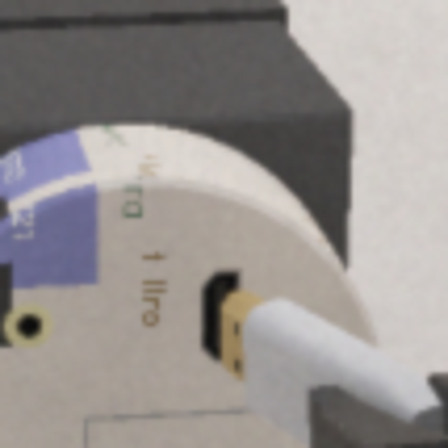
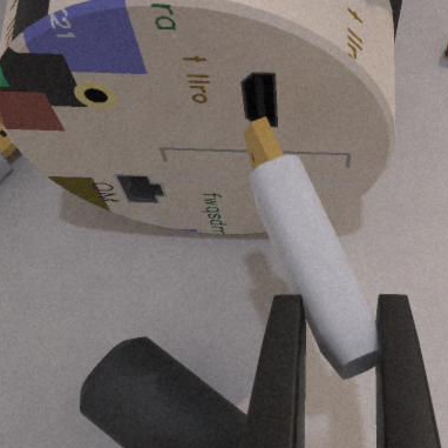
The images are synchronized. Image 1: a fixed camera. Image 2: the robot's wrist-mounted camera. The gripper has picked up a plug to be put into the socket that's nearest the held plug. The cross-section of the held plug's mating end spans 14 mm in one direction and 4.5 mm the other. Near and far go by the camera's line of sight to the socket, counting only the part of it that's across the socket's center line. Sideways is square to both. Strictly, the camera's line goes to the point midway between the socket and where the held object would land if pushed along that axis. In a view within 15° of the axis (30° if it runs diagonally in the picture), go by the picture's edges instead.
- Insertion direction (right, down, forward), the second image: [0.02, -0.96, 0.28]
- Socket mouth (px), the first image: [220, 316]
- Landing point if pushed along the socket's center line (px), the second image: [260, 96]
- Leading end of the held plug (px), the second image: [257, 143]
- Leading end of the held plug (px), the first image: [233, 334]

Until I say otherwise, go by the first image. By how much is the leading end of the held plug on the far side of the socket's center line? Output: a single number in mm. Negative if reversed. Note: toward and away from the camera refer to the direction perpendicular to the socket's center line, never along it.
-1.1

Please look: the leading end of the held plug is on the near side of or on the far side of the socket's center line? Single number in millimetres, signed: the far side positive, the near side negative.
-1.1
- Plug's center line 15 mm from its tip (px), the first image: [292, 369]
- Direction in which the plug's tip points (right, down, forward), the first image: [-0.50, -0.26, 0.83]
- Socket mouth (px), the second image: [260, 101]
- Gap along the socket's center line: 9.8 mm
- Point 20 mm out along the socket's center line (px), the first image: [245, 369]

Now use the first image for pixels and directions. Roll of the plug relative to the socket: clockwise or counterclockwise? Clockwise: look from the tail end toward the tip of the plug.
Counterclockwise

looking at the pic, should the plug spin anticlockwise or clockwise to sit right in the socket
clockwise

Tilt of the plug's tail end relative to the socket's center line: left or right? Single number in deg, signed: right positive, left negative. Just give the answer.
22

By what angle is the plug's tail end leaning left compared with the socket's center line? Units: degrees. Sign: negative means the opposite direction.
-22
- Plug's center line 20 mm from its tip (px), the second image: [301, 236]
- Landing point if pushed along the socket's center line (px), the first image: [221, 309]
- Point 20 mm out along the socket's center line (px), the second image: [255, 197]
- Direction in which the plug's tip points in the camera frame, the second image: [-0.40, -0.89, 0.24]
